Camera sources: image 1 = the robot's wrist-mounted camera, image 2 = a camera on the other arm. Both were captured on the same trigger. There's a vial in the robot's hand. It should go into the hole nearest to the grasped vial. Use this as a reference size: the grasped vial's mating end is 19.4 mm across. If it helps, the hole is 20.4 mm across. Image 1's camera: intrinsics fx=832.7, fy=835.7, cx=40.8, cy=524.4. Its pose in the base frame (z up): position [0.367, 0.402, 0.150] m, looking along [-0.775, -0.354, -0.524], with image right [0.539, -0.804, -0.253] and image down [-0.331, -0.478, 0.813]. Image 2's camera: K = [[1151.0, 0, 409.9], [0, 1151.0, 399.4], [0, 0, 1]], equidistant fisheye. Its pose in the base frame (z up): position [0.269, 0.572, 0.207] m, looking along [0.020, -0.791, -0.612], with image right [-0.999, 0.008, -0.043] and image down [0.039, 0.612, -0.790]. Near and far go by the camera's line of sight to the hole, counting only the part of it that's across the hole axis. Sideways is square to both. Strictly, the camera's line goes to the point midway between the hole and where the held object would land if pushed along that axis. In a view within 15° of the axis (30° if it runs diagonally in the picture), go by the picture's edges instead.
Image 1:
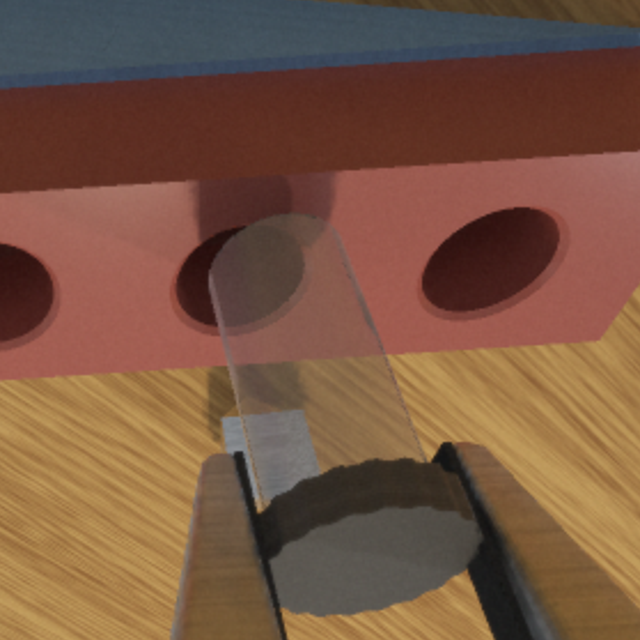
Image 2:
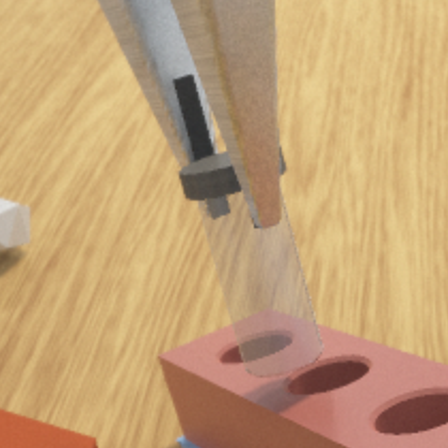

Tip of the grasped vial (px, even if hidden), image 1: [274, 266]
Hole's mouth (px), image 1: [240, 283]
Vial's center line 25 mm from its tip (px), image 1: [313, 394]
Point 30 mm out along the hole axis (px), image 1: [280, 429]
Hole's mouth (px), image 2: [327, 374]
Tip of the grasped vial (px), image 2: [285, 361]
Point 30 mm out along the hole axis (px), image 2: [295, 258]
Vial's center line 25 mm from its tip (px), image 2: [257, 264]
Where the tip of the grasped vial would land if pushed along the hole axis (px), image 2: [292, 386]
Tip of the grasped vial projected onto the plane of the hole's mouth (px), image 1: [265, 237]

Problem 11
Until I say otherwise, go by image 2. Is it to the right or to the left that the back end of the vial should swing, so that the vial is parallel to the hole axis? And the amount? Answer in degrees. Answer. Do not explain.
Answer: 0°

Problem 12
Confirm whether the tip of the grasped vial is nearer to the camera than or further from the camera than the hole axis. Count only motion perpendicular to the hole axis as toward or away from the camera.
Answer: Nearer

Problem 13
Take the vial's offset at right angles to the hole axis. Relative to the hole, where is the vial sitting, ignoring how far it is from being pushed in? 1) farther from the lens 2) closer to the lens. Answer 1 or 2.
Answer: 2
